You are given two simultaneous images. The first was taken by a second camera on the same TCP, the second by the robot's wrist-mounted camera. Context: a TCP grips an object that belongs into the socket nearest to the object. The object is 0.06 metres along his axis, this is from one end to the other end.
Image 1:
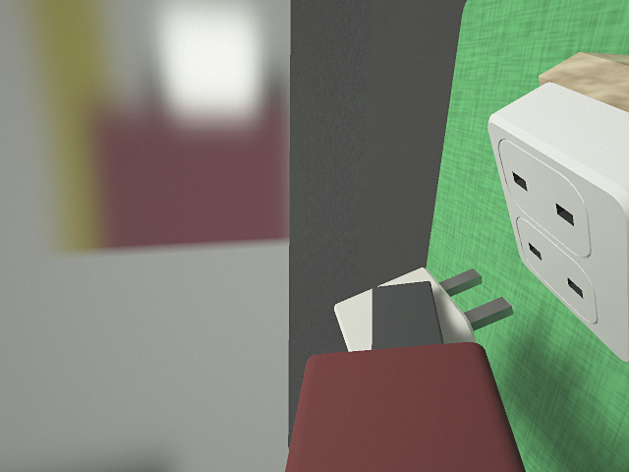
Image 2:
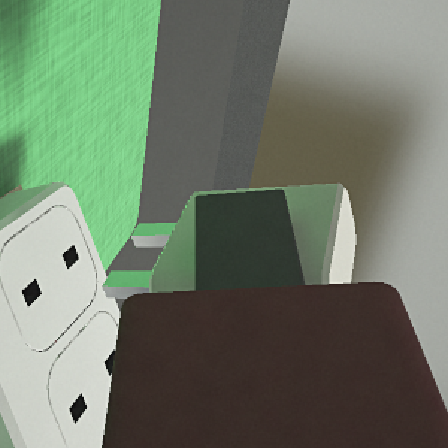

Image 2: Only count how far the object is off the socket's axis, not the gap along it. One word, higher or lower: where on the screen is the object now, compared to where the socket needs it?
higher

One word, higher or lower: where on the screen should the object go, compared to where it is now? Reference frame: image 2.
lower

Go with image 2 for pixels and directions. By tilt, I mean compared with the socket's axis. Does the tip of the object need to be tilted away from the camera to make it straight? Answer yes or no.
yes

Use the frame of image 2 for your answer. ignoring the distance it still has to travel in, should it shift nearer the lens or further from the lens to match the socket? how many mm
nearer the lens, 4.2 mm

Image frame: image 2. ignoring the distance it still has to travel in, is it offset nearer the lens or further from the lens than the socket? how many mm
further from the lens, 4.2 mm

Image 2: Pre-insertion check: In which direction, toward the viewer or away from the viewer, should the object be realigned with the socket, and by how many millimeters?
Toward the viewer, 4.2 mm

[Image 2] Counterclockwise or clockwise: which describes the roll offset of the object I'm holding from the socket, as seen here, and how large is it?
Counterclockwise, 12°.

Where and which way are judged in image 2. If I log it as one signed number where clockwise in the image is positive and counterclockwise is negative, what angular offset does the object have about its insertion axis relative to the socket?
-12°

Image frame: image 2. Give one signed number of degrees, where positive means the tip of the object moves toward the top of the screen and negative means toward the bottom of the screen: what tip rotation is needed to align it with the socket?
-7

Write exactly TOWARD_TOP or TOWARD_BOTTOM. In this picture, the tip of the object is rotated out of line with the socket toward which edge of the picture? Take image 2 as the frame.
TOWARD_TOP
